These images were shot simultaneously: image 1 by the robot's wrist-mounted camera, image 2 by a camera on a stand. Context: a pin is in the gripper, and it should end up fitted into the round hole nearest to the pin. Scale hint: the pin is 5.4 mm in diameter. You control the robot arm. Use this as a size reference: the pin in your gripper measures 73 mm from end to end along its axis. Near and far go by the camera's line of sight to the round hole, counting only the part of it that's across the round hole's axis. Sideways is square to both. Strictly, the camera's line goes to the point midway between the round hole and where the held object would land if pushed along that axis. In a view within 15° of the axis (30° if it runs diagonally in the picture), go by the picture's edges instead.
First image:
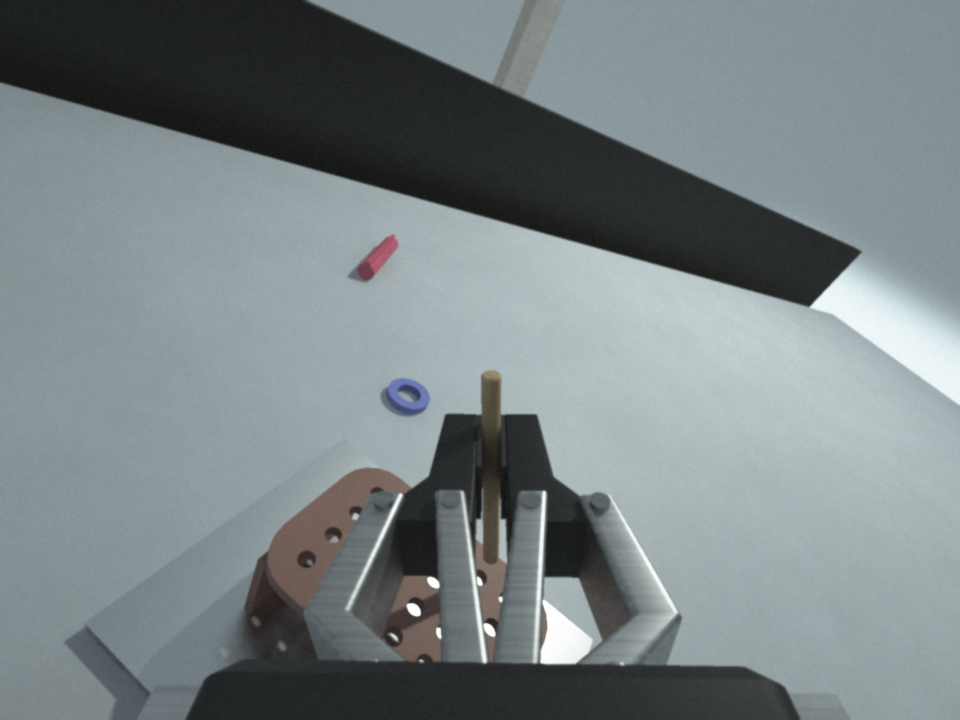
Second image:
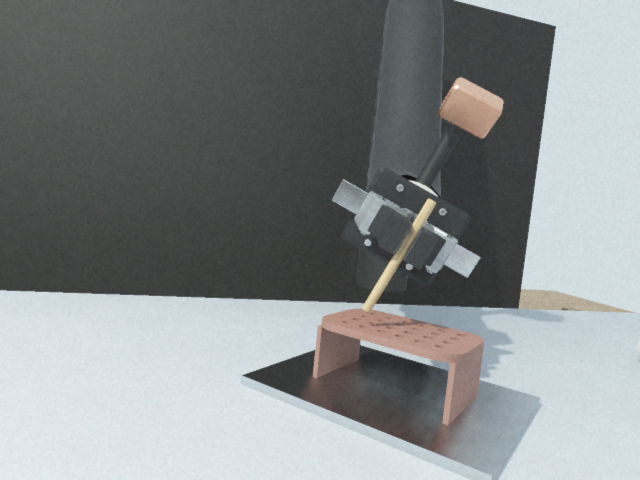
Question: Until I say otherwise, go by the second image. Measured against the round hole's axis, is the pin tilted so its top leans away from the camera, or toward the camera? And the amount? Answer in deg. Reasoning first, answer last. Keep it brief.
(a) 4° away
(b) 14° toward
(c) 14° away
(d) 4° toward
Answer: If it were straight, the pin would be seen about 78° from end-on
It's seen about 74° from end-on
Its top leans 78 - 74 = 4° toward the camera, so its tip points away from the camera
Answer: d

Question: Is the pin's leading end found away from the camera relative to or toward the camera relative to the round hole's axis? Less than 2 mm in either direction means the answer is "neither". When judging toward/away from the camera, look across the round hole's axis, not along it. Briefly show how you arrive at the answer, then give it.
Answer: The second image: tip at x=365, y=310, round hole at x=363, y=326
The first image: tip at x=491, y=558, round hole at x=479, y=577
Let g be the gap along the axis, d the offset away from the second image's camera, and s the offset to the right in the second image
s ≈ 0.1 mm
In the second image it looks 9.2 mm out along the axis: 0.97 g + 0.25 d = 9.2
In the first image it looks 6.8 mm out along the axis: 0.61 g - 0.67 d - 0.43 s = 6.8
Solving: g = 9.8 mm, d = -1.3 mm
Answer: neither

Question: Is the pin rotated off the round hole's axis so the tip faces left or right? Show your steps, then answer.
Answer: Tip at x=365, y=310
50 mm back along its center line: x=410, y=236
If it were straight, that would be at x=374, y=224
The difference has a component of 36.4 px right
At about 1.79 px/mm, that's 36.4 / 1.79 = 20.3 mm
Its top leans asin(20.3 / 50) = 24° that way, so its tip points left
Answer: left
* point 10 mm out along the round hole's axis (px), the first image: x=491, y=561
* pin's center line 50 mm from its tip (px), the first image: x=491, y=443
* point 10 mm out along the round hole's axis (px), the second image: x=365, y=309
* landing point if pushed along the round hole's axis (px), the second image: x=363, y=327
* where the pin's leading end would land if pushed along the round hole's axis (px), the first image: x=479, y=573

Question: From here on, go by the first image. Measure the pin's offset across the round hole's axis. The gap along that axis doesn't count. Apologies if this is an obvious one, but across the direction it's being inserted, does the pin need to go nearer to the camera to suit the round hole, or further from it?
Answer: nearer
